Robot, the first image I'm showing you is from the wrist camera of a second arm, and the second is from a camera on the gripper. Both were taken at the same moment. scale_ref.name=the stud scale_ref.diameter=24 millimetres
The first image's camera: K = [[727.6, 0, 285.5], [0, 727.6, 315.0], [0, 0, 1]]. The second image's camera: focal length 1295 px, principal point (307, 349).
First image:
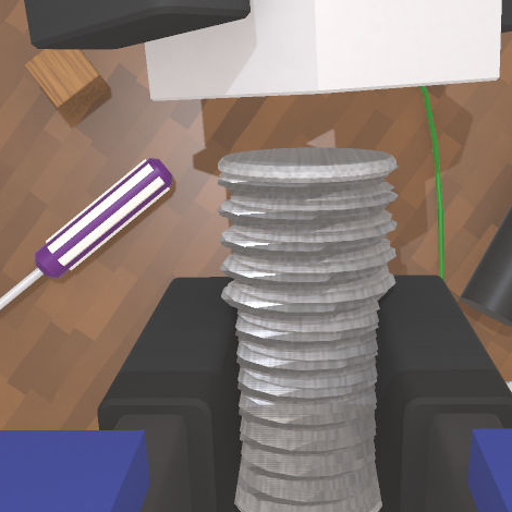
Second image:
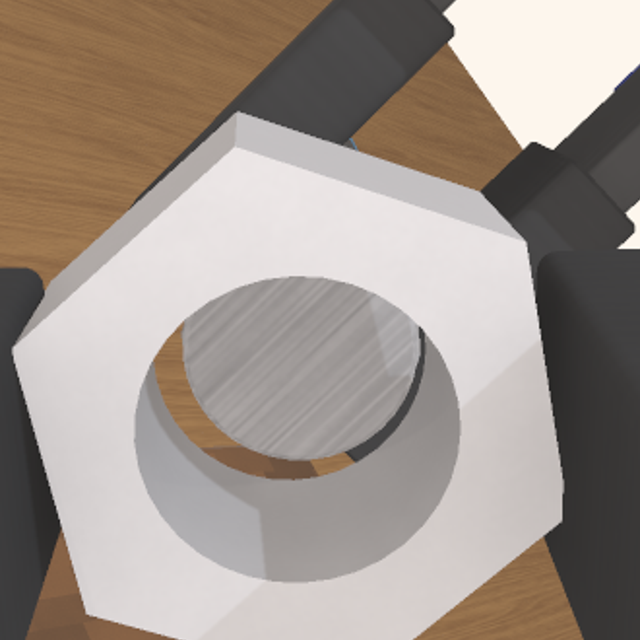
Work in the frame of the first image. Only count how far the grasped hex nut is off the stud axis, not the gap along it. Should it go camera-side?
No.

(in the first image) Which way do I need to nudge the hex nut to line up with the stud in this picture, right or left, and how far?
Left, 2.2 mm

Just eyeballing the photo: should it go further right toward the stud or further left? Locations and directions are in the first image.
It should go further left.

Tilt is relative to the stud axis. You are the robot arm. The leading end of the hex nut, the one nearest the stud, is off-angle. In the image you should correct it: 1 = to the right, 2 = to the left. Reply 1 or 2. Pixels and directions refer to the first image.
2

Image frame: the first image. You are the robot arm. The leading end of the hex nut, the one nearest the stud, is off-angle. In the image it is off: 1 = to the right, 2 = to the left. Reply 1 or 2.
1

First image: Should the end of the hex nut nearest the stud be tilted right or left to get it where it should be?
left
